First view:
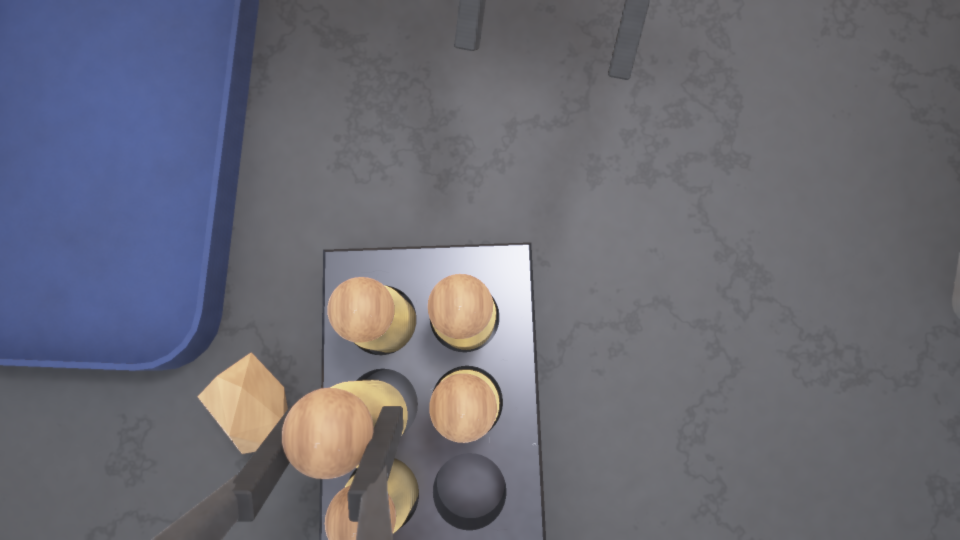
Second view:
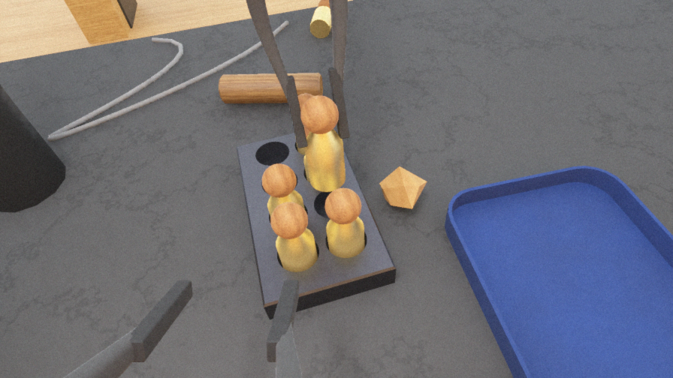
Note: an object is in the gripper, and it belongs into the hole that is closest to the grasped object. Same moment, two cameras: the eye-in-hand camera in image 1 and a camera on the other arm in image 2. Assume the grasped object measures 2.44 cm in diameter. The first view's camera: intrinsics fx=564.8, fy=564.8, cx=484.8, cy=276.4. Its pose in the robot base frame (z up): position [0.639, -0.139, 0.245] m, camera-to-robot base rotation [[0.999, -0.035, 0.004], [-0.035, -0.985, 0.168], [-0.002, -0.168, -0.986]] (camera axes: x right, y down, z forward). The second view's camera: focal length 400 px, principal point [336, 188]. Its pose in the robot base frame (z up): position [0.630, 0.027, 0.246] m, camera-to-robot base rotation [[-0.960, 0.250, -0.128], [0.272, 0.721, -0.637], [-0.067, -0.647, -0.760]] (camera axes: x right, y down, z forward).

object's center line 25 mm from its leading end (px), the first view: [355, 422]
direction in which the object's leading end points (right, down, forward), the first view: [0.00, 0.17, 0.99]
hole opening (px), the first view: [381, 405]
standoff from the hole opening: 24 mm
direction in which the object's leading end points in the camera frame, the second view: [0.07, 0.65, 0.76]
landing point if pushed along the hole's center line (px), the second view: [330, 200]
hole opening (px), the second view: [333, 203]
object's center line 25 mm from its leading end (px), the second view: [324, 152]
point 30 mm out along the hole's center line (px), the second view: [329, 175]
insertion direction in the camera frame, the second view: [0.07, 0.65, 0.76]
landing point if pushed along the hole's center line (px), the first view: [384, 411]
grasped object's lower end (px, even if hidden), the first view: [372, 416]
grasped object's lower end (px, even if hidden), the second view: [327, 178]
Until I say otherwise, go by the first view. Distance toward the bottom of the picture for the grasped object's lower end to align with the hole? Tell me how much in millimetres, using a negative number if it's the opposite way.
-2
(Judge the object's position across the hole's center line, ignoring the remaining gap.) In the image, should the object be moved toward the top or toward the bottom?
Top
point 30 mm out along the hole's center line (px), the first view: [365, 409]
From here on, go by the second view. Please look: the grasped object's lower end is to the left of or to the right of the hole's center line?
left
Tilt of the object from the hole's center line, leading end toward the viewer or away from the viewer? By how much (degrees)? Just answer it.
0°
